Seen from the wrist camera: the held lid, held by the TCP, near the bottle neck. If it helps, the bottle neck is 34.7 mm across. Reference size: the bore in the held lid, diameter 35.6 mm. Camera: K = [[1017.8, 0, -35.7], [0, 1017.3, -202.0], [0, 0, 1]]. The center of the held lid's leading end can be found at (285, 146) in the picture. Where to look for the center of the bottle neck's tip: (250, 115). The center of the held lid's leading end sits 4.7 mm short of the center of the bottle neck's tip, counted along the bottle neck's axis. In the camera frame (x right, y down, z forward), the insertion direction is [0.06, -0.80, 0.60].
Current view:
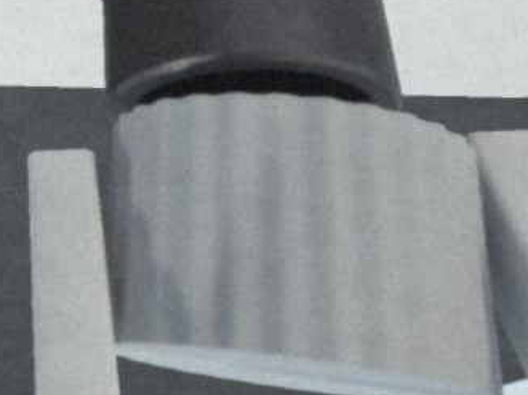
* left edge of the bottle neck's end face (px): (112, 120)
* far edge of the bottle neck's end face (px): (257, 159)
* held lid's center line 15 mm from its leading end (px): (289, 288)
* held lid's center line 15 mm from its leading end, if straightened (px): (304, 287)
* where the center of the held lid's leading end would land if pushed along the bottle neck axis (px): (280, 106)
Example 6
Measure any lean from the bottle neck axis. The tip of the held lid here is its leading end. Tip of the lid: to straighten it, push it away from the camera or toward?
Away
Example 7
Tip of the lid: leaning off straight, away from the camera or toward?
Toward
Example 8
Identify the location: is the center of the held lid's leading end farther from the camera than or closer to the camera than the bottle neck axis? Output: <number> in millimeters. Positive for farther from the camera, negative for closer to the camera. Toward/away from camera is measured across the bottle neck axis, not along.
-2.6
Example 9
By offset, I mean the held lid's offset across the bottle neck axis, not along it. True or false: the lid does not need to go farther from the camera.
False
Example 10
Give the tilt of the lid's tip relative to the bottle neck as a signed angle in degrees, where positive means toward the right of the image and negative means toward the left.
+6°
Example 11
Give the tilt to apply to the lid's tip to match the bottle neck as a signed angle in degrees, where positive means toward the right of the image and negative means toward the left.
-6°
